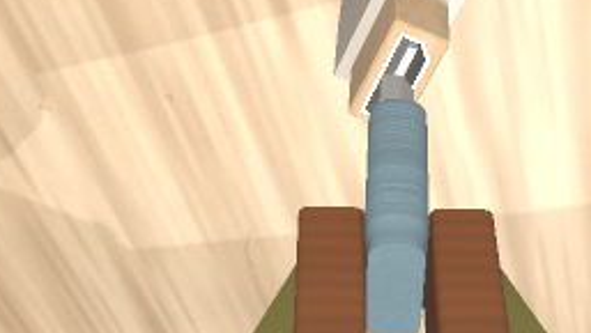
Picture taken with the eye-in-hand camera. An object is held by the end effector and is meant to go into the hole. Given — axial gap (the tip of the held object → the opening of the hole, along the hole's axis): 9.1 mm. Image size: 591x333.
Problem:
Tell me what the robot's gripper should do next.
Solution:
Turn the object 21.8° clockwise, as seen from its tail end. Then slide it straight in.
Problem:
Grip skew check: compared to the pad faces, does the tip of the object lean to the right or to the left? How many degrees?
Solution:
2.1° right
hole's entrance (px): (397, 80)
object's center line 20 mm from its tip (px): (395, 201)
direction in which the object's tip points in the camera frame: [-0.05, -0.70, 0.72]
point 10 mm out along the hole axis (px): (396, 119)
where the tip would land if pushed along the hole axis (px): (397, 80)
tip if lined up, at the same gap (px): (396, 115)
